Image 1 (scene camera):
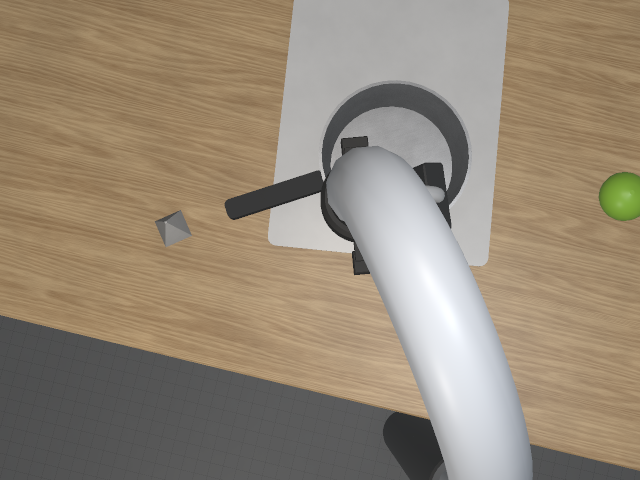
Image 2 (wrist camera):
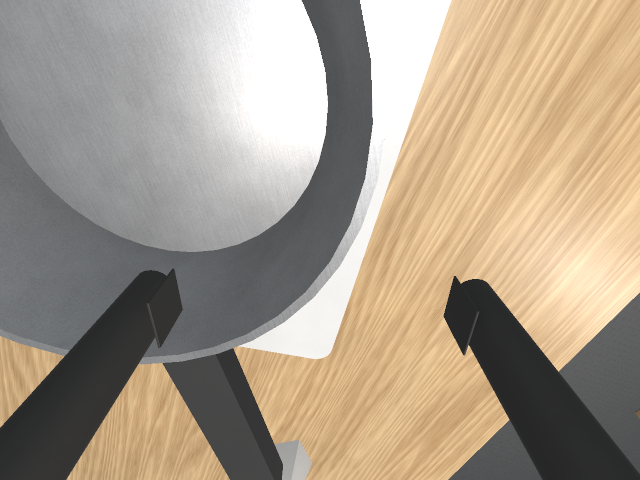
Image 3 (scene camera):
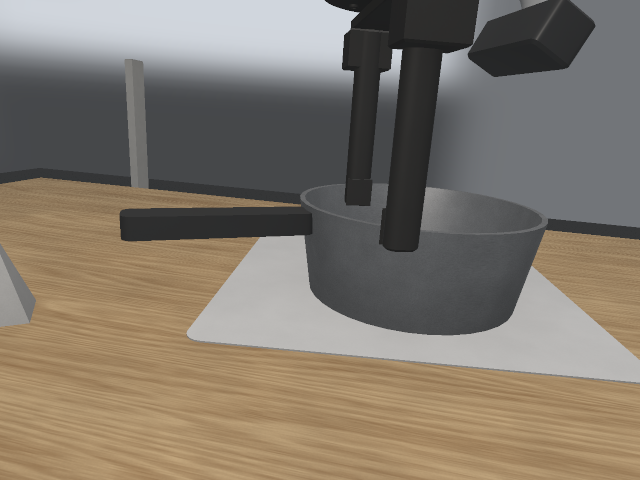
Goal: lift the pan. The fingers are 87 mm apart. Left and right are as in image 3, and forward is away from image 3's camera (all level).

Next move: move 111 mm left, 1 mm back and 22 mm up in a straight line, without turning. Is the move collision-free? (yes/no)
yes
